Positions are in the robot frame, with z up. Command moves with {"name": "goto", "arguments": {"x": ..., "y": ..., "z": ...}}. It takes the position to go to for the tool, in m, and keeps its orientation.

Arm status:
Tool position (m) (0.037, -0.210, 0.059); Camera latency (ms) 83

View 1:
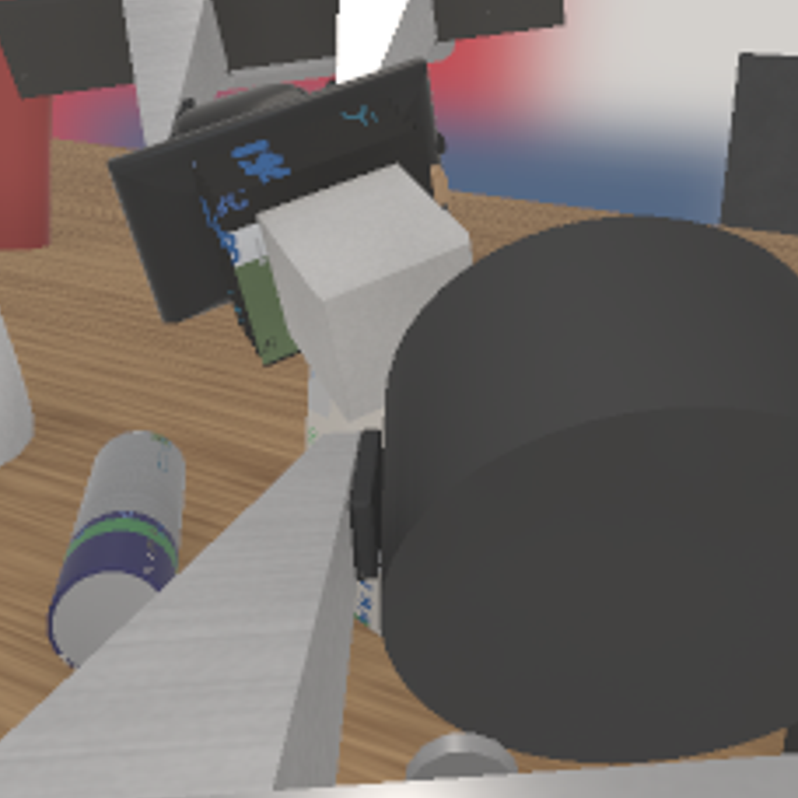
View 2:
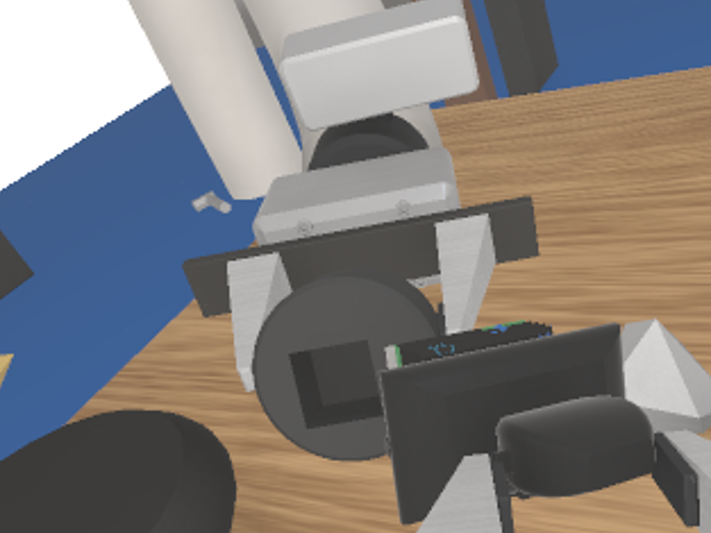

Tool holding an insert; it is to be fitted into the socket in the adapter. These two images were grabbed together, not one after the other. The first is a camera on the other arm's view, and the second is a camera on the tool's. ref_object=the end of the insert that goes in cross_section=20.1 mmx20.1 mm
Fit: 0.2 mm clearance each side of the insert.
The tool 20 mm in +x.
{"name": "goto", "arguments": {"x": 0.057, "y": -0.210, "z": 0.059}}
